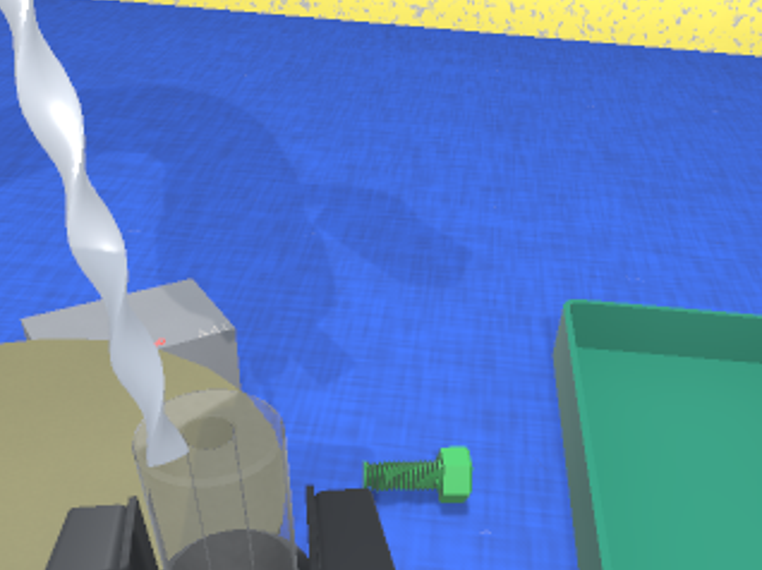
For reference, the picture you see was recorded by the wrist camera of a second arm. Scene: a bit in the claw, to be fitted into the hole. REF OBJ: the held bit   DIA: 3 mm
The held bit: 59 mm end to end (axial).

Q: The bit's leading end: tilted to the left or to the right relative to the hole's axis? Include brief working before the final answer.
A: Leading end at (168, 457)
20 mm back along its center line: (64, 145)
If it were straight, that would be at (102, 164)
The difference has a component of 38.8 px to the left
At about 19.64 px/mm, that's 38.8 / 19.64 = 2.0 mm
Its back end leans asin(2.0 / 20) = 6° that way, so its leading end points to the right
Final answer: Right
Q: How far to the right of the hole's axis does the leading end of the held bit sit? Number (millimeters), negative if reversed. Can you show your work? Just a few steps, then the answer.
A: Leading end at (168, 457), hole at (208, 431)
Gap along the axis ≈ 0.3 mm
Pushed straight in, it lands at (169, 461)
Its miss has a component of 44.5 px to the left
Scale that way ≈ 14.77 px/mm
Offset = 44.5 / 14.77 = 3.0 mm
Final answer: -3.0
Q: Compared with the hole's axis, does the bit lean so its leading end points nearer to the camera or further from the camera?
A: Nearer
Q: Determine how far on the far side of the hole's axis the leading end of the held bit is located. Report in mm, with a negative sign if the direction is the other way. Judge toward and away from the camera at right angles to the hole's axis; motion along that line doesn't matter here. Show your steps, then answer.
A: Leading end at (168, 457), hole at (208, 431)
Gap along the axis ≈ 0.3 mm
Pushed straight in, it lands at (169, 461)
Its miss has a component of 22.8 px nearer to the camera
Scale that way ≈ 9.19 px/mm
Offset = 22.8 / 9.19 = 2.5 mm
Final answer: -2.5
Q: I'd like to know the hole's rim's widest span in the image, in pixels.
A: 52 px
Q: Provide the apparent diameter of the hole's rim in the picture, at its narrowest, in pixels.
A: 32 px
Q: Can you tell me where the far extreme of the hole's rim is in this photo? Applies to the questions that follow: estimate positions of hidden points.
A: (205, 415)
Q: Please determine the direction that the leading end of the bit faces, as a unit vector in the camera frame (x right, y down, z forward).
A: [0.15, 0.85, 0.51]
